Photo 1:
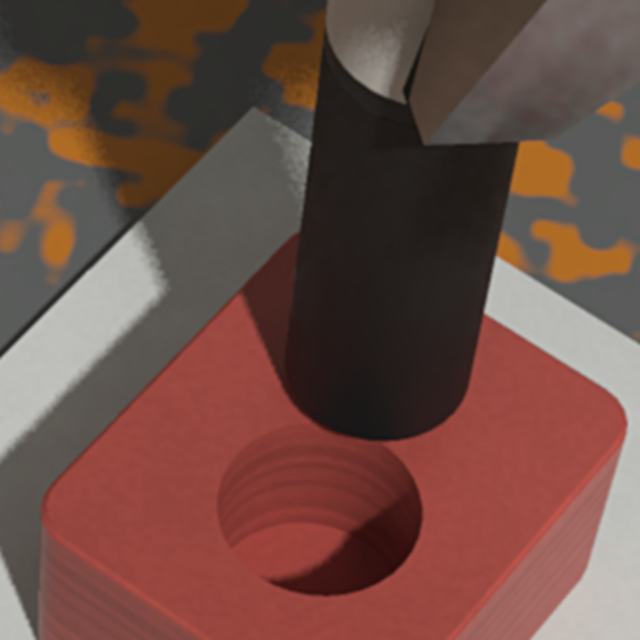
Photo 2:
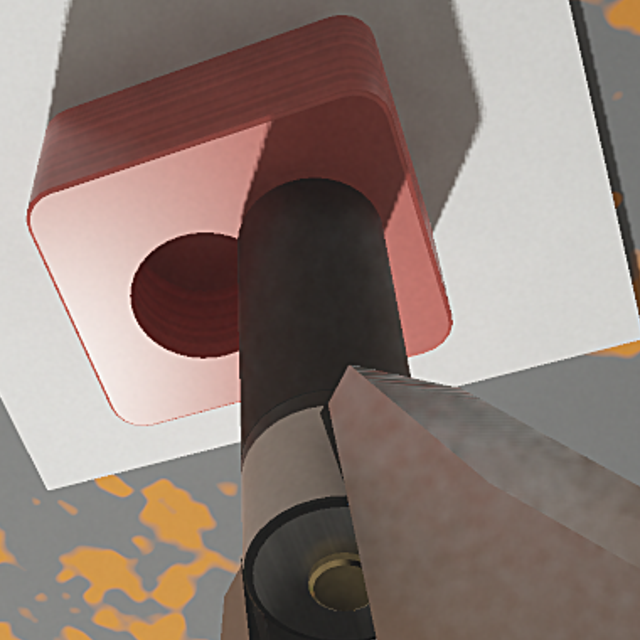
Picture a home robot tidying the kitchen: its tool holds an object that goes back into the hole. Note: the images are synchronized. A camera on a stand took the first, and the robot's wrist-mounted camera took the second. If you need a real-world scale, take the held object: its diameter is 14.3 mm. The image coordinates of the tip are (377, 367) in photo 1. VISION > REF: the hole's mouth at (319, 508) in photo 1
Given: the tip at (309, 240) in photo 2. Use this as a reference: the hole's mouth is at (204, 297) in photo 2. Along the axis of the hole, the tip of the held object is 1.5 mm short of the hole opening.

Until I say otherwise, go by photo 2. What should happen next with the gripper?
Move the object 11 mm left and 7 mm to the far side. Then slide it straight in.
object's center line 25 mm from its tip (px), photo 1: (411, 158)
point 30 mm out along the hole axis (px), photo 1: (356, 264)
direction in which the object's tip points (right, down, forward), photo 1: [-0.03, 0.53, 0.85]
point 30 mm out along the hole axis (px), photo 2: (200, 473)
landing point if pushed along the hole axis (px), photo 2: (309, 233)
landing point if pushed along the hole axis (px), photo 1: (375, 378)
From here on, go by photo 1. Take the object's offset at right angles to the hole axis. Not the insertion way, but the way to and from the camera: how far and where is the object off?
13 mm too far from the camera
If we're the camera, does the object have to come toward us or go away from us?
toward us
